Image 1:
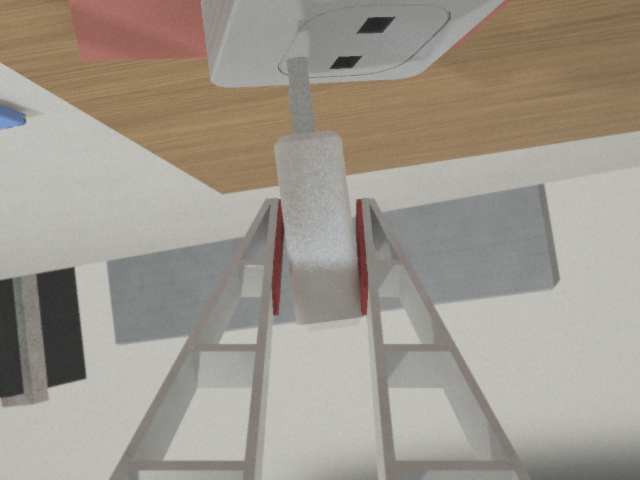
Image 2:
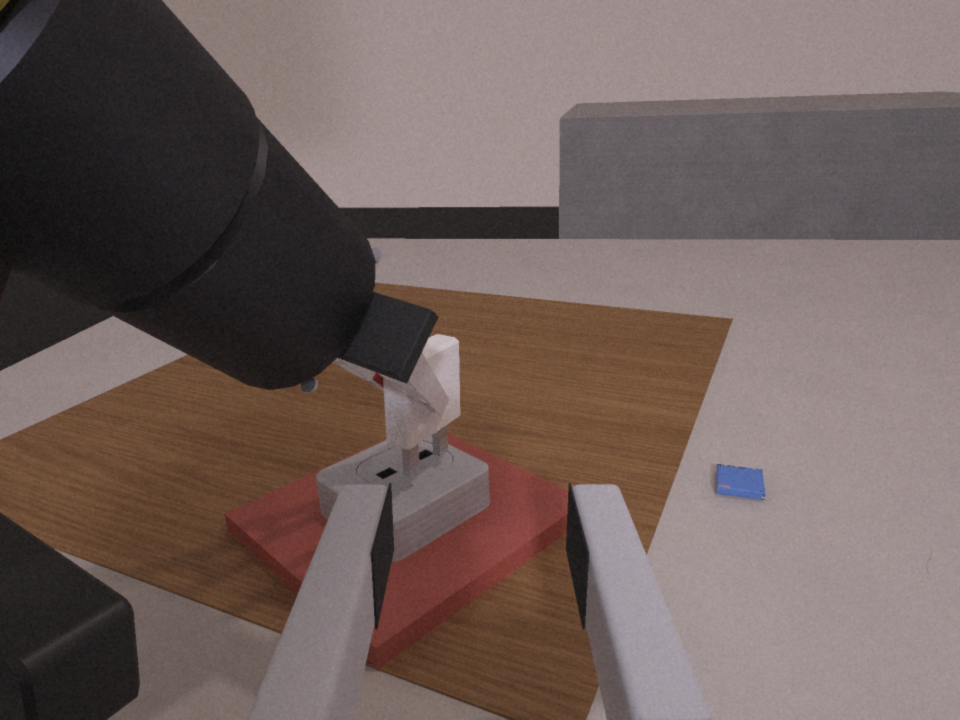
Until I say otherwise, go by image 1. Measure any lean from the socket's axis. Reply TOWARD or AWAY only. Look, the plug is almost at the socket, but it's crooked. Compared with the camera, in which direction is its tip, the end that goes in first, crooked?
TOWARD
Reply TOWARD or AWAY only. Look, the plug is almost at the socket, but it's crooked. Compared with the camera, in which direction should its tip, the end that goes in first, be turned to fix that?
AWAY
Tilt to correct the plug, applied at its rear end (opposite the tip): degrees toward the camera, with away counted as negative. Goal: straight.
2°
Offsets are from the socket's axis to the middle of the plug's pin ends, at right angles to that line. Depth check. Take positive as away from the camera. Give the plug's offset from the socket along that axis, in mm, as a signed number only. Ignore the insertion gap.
-5
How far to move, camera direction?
5 mm away from the camera.
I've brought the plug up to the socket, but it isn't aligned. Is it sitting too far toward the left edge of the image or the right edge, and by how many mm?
The left edge, 15 mm
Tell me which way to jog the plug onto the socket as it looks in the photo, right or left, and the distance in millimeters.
Right, 15 millimeters
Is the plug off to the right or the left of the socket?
It's off to the left.
